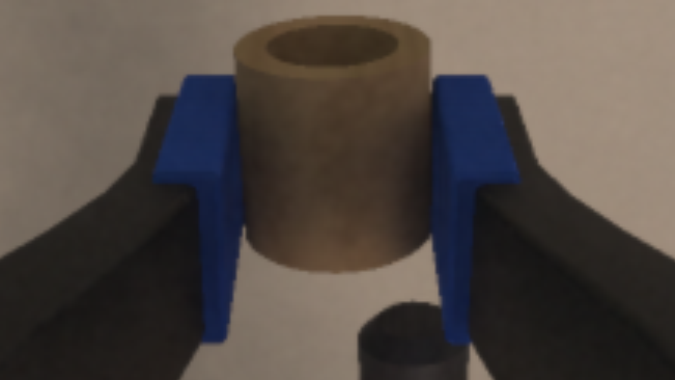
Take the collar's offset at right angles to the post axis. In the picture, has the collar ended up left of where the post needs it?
Yes
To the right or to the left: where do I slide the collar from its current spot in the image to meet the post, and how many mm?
To the right, 7.4 mm
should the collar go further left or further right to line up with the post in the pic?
further right
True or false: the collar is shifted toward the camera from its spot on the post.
False
